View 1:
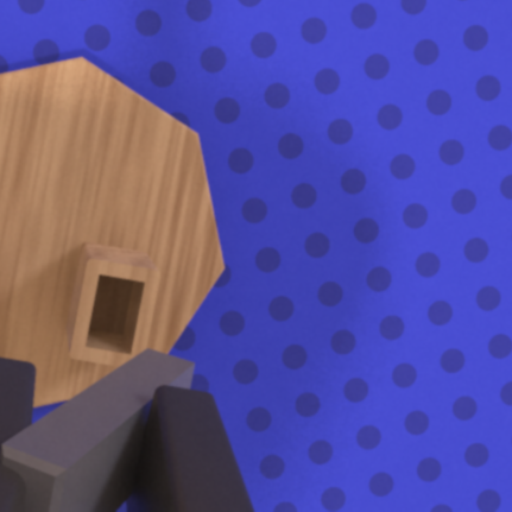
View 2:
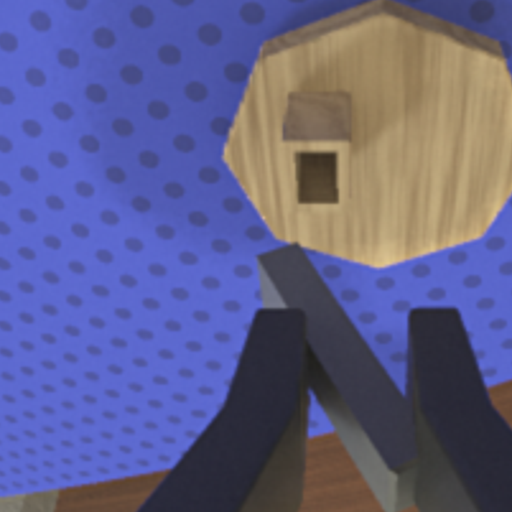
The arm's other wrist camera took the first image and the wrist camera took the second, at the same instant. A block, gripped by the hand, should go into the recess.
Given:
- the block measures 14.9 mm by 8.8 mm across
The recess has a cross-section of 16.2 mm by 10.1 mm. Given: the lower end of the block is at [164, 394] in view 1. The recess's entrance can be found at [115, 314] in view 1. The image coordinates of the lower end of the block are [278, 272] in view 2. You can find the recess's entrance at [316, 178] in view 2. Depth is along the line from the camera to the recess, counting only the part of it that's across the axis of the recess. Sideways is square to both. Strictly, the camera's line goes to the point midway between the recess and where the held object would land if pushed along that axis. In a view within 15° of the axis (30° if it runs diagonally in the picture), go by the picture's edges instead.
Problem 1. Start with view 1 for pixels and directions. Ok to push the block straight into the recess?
No. Tilt the block's back end 24° to the right and 13° away from the viewer, pivoting on its tip. Move the block 3 mm to the left and 7 mm toward the viewer. Then push it straight in.
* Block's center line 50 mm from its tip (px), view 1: [39, 501]
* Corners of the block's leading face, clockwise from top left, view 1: [153, 353], [190, 364], [176, 436], [139, 423]
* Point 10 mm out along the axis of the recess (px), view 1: [119, 326]
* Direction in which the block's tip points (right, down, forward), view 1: [0.40, -0.02, 0.91]
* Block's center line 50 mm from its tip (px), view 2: [399, 462]
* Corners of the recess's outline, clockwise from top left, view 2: [294, 151], [337, 151], [338, 203], [297, 203]
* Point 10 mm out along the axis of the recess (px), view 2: [315, 205]
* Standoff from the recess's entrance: 35 mm
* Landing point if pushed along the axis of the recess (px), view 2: [289, 164]
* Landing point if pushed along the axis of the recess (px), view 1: [140, 338]
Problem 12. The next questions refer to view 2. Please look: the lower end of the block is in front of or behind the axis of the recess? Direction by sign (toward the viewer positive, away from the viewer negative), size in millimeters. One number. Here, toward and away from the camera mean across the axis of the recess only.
3
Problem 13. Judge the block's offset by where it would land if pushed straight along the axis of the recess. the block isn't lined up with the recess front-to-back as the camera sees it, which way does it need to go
back, away from the camera
